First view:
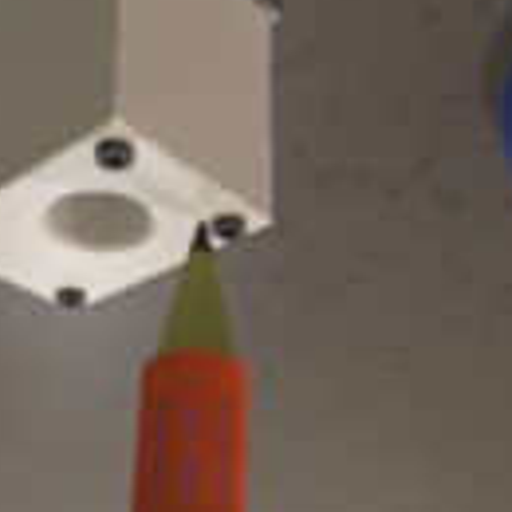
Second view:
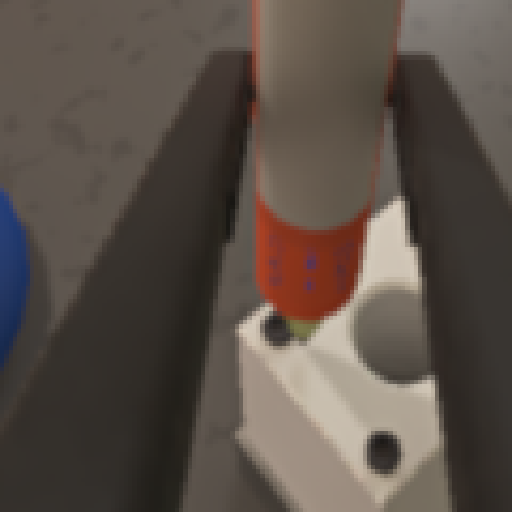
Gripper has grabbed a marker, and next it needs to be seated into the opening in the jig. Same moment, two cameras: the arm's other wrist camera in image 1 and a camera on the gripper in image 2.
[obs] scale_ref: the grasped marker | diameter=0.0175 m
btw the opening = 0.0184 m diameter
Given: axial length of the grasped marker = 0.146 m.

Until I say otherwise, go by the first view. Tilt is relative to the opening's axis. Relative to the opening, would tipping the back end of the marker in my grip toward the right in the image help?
Yes

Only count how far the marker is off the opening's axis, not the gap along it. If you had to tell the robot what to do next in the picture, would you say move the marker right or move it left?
I'd say move it left.

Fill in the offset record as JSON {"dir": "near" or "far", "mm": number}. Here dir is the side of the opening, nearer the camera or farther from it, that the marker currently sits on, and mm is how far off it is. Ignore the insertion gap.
{"dir": "near", "mm": 3.7}

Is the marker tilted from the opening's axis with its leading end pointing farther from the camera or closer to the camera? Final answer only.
Farther

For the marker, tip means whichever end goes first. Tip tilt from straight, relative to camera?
5.7° away from the camera.

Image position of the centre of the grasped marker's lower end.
(202, 224)

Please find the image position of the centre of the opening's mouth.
(98, 223)

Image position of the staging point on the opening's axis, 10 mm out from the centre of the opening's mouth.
(96, 274)

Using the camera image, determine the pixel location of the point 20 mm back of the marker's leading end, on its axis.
(197, 323)

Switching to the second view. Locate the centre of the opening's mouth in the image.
(401, 331)

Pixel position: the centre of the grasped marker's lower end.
(302, 340)

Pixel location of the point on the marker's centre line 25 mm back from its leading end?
(307, 279)

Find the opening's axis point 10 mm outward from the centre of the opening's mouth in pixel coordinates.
(404, 303)

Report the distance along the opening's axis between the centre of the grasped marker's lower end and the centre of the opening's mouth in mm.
1.8 mm

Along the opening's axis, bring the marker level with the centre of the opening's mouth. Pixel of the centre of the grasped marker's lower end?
(302, 345)

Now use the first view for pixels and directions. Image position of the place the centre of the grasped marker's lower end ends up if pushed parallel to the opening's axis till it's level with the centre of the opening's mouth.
(202, 215)
